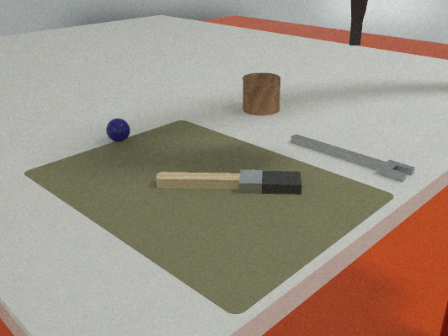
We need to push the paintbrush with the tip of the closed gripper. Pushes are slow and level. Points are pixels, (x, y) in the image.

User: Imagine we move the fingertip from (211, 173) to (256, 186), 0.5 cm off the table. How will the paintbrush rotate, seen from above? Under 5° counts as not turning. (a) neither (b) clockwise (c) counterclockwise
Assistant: a
